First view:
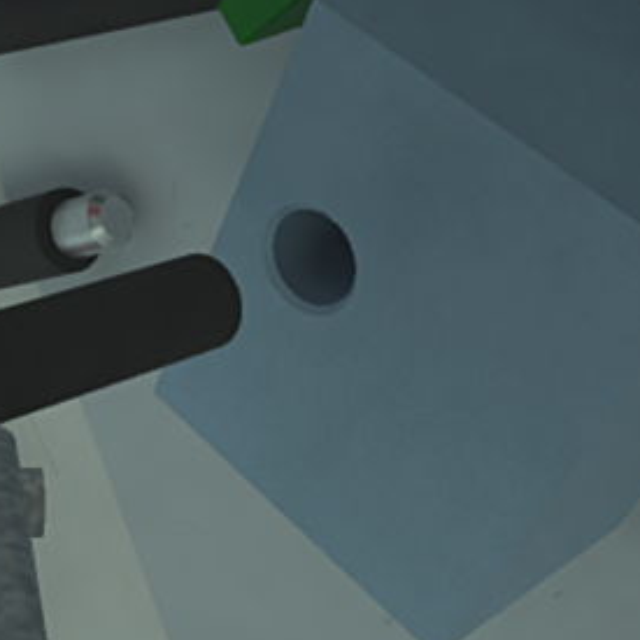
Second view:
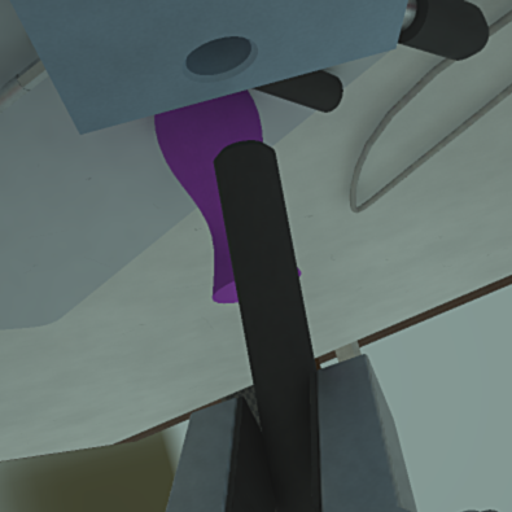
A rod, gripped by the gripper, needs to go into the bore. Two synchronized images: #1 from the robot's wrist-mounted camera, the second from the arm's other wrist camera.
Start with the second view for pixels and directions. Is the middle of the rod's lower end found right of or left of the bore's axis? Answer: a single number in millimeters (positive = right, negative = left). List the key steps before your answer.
Tip at (243, 150), bore at (220, 60)
Gap along the axis ≈ 18.7 mm
Pushed straight in, it lands at (215, 62)
Its miss has a component of 4.8 px left
Scale that way ≈ 5.16 px/mm
Offset = 4.8 / 5.16 = 0.9 mm
=> -0.9
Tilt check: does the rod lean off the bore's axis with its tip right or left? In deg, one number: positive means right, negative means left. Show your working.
Tip at (243, 150)
50 mm back along its center line: (290, 406)
If it were straight, that would be at (320, 398)
The difference has a component of 31.2 px left
At about 5.43 px/mm, that's 31.2 / 5.43 = 5.7 mm
Its back end leans asin(5.7 / 50) = 7° that way, so its tip points right
=> +7
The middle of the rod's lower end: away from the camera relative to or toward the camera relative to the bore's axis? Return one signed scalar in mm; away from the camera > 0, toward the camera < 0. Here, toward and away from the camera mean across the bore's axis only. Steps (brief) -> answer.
The second view: tip at (243, 150), bore at (220, 60)
The first view: tip at (211, 298), bore at (308, 260)
Let g be the gap along the axis, d the offset away from the second view's camera, and s the offset to the right in the second view
s ≈ -0.9 mm
In the second view it looks 16.4 mm out along the axis: 0.87 g + 0.49 d = 16.4
In the first view it looks -0.7 mm across the axis (down is positive): -0.8 d + 0.6 s = -0.7
Solving: g = 18.7 mm, d = 0.2 mm
=> +0.2
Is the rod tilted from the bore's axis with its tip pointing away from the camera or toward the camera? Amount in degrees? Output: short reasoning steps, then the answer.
If it were straight, the rod would be seen about 66° from end-on
It's seen about 68° from end-on
Its back end leans 68 - 66 = 2° away from the camera, so its tip points toward the camera
=> toward, 2°
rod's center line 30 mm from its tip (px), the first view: (34, 354)
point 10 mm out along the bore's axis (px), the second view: (234, 107)
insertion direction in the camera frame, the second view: [-0.29, -0.95, 0.13]
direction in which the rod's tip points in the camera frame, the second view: [-0.18, -0.98, 0.11]
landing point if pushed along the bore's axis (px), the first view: (309, 253)
